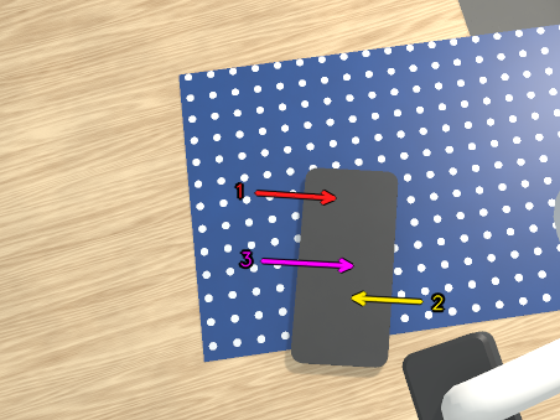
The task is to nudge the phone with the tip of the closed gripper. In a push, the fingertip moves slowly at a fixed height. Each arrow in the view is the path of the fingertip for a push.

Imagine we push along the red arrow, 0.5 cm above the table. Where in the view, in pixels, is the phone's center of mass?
[346, 265]

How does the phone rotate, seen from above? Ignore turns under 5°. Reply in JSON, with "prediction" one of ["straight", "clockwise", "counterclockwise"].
{"prediction": "clockwise"}
